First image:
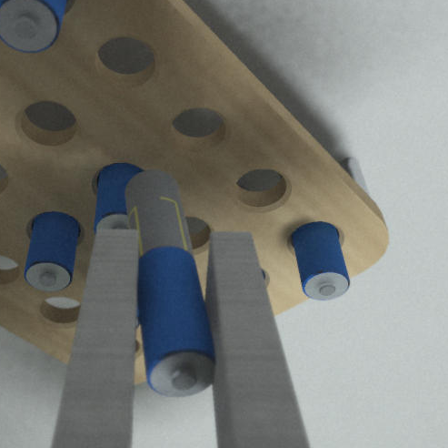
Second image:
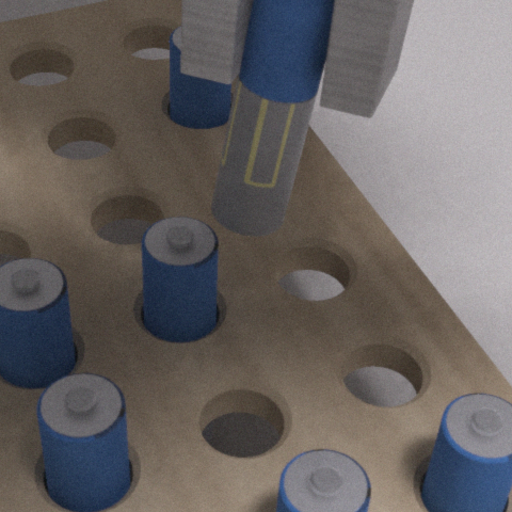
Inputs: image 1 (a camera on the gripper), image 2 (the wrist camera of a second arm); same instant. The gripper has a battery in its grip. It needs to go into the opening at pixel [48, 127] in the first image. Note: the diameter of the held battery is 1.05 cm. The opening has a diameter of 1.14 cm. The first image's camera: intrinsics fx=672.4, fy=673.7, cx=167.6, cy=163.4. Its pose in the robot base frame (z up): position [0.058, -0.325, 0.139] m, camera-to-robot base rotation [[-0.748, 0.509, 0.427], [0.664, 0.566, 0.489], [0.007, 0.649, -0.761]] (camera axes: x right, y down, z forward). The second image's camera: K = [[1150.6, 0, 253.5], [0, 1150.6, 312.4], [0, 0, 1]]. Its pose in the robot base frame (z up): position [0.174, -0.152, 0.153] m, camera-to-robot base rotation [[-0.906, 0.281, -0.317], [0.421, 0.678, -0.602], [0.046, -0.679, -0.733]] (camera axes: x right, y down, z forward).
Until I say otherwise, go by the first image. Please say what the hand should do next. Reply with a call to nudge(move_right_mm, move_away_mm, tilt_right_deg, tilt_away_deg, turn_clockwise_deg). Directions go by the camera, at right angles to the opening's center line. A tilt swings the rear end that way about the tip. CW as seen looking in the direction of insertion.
nudge(-21.7, -3.2, -6, 7, 0)
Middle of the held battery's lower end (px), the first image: (151, 190)
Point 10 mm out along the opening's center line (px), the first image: (41, 159)
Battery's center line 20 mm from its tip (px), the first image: (163, 260)
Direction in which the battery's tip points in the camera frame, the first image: [-0.12, -0.56, 0.82]
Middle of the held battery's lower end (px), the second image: (247, 214)
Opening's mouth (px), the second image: (127, 214)
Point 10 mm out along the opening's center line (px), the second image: (124, 165)
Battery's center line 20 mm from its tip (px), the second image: (275, 95)
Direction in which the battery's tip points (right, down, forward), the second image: [-0.19, 0.71, 0.67]
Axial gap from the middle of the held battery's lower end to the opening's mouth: 1.21 cm
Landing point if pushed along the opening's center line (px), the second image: (243, 274)
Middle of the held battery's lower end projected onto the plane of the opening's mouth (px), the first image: (152, 151)
